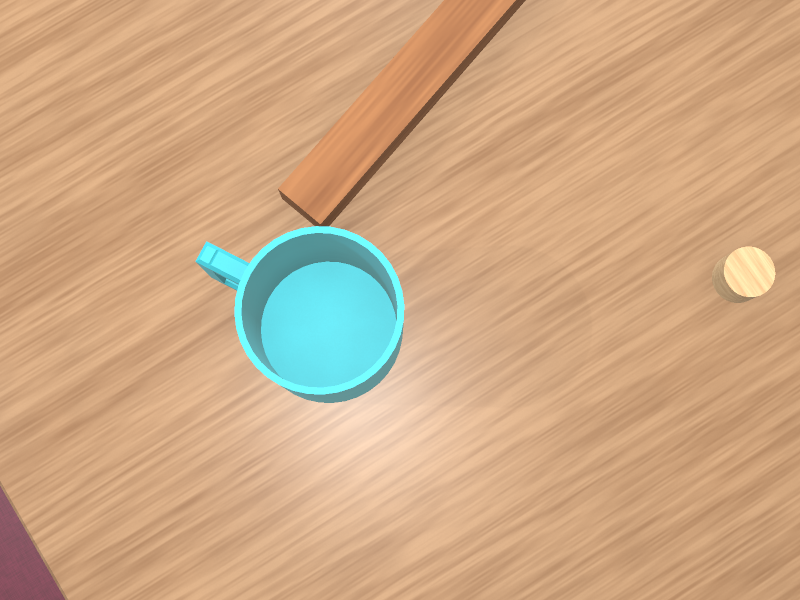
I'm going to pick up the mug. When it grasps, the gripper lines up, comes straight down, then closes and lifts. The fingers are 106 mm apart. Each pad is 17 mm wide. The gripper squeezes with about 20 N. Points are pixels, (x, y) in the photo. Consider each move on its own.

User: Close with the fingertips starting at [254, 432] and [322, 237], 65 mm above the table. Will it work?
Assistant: No

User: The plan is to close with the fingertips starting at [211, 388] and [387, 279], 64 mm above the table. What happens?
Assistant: A finger hits the mug on the way in.

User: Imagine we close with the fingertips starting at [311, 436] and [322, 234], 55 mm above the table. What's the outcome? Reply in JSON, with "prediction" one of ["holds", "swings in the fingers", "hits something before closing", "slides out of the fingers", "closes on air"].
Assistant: {"prediction": "holds"}

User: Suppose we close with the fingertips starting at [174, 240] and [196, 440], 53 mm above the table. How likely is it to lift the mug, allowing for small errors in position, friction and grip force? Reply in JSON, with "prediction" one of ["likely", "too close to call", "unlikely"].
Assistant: {"prediction": "unlikely"}

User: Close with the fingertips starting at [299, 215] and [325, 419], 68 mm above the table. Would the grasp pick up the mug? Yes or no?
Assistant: Yes

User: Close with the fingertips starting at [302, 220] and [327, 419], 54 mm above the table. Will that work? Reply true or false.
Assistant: true

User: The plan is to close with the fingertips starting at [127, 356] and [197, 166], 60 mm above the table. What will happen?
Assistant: The fingers miss it, and close on air.

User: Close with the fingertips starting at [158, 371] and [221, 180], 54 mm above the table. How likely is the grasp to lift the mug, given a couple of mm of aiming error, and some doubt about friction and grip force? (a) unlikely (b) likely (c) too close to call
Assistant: c

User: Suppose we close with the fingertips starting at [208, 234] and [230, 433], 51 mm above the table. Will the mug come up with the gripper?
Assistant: Yes.

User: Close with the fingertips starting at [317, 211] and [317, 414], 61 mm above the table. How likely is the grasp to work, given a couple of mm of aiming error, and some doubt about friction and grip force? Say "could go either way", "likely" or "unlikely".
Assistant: likely

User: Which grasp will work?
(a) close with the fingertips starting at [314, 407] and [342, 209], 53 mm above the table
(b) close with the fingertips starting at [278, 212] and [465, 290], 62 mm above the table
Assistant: (a)
